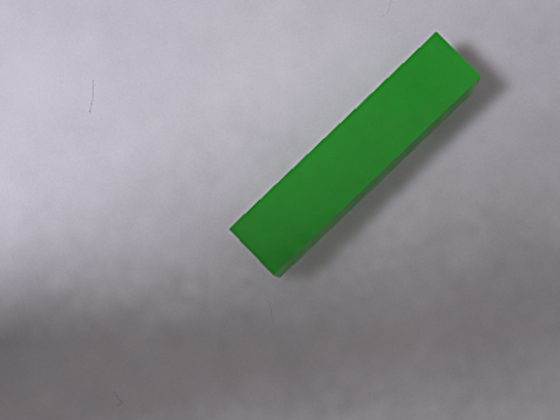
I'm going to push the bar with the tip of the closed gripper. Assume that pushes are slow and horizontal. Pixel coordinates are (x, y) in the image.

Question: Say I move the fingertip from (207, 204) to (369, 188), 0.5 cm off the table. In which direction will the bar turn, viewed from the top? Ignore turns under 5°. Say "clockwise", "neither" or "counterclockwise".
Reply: counterclockwise
